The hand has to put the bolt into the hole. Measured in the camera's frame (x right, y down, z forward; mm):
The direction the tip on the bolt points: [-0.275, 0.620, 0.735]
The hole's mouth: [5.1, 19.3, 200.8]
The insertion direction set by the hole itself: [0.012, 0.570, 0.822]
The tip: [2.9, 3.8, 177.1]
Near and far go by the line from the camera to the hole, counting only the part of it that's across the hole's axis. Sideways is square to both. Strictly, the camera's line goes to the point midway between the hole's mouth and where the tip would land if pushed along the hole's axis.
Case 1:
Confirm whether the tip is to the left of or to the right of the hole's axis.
left

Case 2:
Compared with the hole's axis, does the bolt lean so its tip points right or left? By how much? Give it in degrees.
left, 17 deg

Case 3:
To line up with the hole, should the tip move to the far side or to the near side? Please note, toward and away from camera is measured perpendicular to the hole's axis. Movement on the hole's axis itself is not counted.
far side

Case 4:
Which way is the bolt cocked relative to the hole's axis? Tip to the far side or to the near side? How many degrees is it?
near side, 6 deg
